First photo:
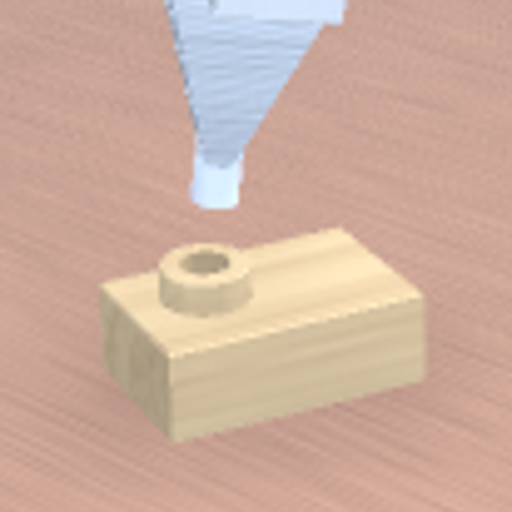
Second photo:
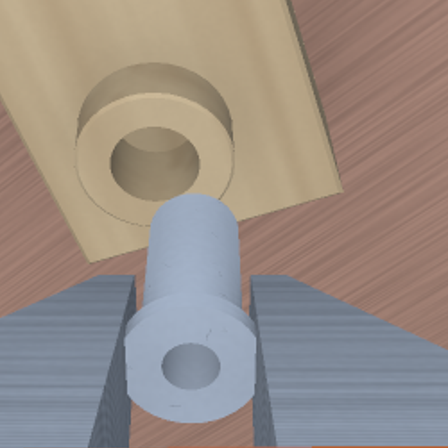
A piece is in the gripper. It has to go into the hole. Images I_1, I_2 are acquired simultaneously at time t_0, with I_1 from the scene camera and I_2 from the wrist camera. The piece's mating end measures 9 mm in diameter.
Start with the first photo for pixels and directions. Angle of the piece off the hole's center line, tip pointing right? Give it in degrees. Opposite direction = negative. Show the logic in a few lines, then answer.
Tip at (214, 199)
10 mm back along its center line: (219, 152)
If it were straight, that would be at (212, 153)
The difference has a component of 6.9 px right
At about 5.23 px/mm, that's 6.9 / 5.23 = 1.3 mm
Its rear end leans asin(1.3 / 10) = 7° that way, so its tip points left
Answer: -7

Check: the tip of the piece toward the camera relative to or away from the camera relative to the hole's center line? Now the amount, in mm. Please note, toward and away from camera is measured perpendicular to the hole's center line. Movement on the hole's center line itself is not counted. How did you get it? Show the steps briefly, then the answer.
The first photo: tip at (214, 199), hole at (204, 263)
The second photo: tip at (194, 232), hole at (155, 165)
Let g be the gap along the axis, d the offset away from the first photo's camera, and s the offset to the right in the first photo
s ≈ 2.4 mm
In the first photo it looks 12.3 mm out along the axis: 0.9 g + 0.45 d = 12.3
In the second photo it looks 4.1 mm across the axis (right is positive): -1.0 d + 0.05 s = 4.1
Solving: g = 15.7 mm, d = -4.0 mm
Answer: toward, 4.0 mm

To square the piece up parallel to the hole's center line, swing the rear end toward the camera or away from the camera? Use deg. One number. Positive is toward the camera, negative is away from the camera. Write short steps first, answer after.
If it were straight, the piece would be seen about 65° from end-on
It's seen about 68° from end-on
Its rear end leans 68 - 65 = 3° away from the camera, so its tip points toward the camera
Answer: 3

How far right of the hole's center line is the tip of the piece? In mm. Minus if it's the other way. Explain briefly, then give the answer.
Tip at (214, 199), hole at (204, 263)
Gap along the axis ≈ 15.7 mm
Pushed straight in, it lands at (217, 271)
Its miss has a component of 12.4 px right
Scale that way ≈ 5.09 px/mm
Offset = 12.4 / 5.09 = 2.4 mm
Answer: 2.4
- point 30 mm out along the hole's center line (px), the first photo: (198, 125)
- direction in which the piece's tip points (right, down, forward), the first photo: [-0.03, 0.91, 0.40]
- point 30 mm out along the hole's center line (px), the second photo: (153, 345)
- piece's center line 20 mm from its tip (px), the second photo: (191, 347)
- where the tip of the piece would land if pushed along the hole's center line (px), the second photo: (191, 149)

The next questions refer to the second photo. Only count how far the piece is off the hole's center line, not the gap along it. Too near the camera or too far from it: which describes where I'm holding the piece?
Too near the camera.

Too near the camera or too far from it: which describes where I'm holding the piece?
Too near the camera.
